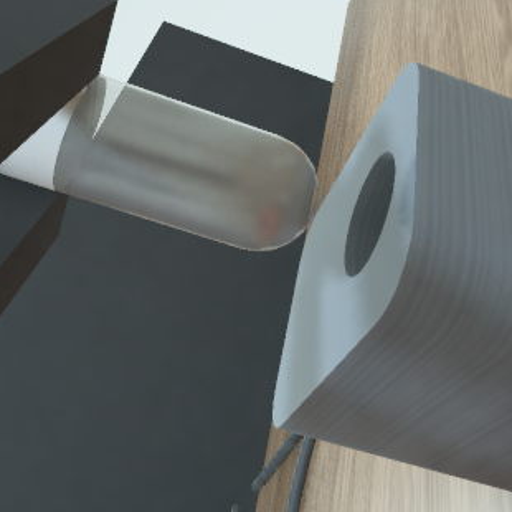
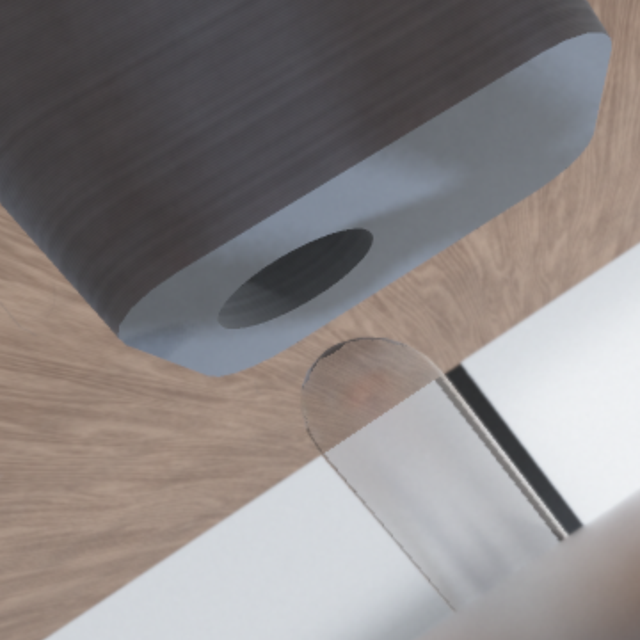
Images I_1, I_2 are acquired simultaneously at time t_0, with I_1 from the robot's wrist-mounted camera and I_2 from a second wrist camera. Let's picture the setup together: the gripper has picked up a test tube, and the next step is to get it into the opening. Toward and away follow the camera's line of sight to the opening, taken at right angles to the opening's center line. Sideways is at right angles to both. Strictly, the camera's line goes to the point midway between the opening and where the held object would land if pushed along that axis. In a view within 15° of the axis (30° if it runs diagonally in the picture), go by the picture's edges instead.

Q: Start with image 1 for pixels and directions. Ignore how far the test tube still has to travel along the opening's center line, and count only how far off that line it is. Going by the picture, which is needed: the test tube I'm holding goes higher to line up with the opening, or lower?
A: higher
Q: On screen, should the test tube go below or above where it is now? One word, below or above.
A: above
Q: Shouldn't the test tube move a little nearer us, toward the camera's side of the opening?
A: No
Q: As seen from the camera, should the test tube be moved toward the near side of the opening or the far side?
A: far
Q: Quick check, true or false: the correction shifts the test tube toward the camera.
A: False
